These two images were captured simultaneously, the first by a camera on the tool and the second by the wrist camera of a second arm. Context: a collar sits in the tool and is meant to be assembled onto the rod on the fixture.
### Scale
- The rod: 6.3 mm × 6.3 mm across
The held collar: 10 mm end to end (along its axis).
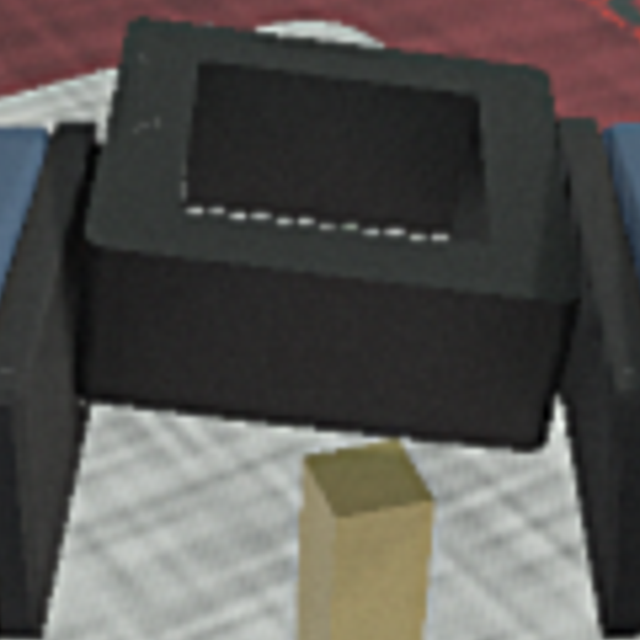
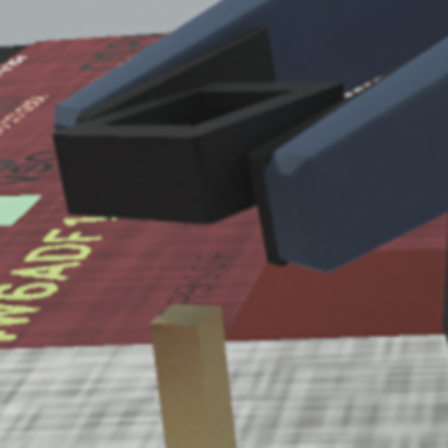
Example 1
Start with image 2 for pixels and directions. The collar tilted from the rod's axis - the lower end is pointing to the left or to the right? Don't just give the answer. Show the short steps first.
Lower end at (212, 189)
10 mm back along its center line: (196, 105)
If it were straight, that would be at (202, 105)
The difference has a component of 6.2 px to the left
At about 8.81 px/mm, that's 6.2 / 8.81 = 0.7 mm
Its tail end leans asin(0.7 / 10) = 4° that way, so its lower end points to the right
So: Right

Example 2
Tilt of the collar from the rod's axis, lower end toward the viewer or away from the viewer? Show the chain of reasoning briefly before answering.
Lower end at (212, 189)
10 mm back along its center line: (196, 105)
If it were straight, that would be at (202, 105)
The difference has a component of 1.2 px away from the viewer
At about 2.0 px/mm, that's 1.2 / 2.0 = 0.6 mm
Its tail end leans asin(0.6 / 10) = 3° that way, so its lower end points toward the viewer
So: Toward

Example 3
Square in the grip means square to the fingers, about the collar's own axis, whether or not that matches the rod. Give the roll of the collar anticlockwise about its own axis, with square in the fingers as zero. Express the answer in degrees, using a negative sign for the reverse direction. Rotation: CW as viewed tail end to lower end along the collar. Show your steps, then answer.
Across its lower end, its midline runs from (133, 220) to (284, 161)
Square in the fingers, that would run from (133, 220) to (284, 160)
So it's rolled about 0°
So: 0

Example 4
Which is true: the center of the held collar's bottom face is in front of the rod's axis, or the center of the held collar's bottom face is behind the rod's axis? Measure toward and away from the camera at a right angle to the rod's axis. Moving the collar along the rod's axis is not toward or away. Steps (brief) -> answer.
Image 2: lower end at (212, 189), rod at (185, 314)
Image 1: lower end at (314, 298), rod at (368, 477)
Let g be the gap along the axis, d the offset away from image 2's camera, and s the offset to the right in image 2
s ≈ 4.7 mm
In image 2 it looks 13.8 mm out along the axis: 0.94 g + 0.34 d = 13.8
In image 1 it looks -3.5 mm across the axis (right is positive): 0.76 d - 0.64 s = -3.5
Solving: g = 14.9 mm, d = -0.6 mm
So: In front

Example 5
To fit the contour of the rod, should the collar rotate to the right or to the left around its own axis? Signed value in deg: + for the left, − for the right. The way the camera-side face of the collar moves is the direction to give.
-20

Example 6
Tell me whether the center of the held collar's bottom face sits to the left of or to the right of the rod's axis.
Right

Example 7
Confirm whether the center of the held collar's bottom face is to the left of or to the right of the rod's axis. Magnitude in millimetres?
Right, 4.7 mm

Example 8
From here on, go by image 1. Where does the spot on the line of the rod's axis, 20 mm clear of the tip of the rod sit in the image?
(385, 195)

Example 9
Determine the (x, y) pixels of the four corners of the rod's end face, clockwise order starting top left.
(302, 455), (398, 437), (435, 499), (335, 518)

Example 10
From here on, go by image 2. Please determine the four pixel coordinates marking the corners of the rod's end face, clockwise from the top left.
(149, 322), (173, 303), (221, 306), (197, 326)

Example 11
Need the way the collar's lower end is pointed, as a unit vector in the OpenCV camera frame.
[0.18, 0.97, 0.16]

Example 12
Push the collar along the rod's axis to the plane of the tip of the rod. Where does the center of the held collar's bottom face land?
(226, 312)

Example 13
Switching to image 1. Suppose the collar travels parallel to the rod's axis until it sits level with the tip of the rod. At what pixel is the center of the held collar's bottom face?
(305, 507)

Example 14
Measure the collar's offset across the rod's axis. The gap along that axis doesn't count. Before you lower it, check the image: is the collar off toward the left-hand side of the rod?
Yes

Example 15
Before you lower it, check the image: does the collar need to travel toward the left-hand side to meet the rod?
No
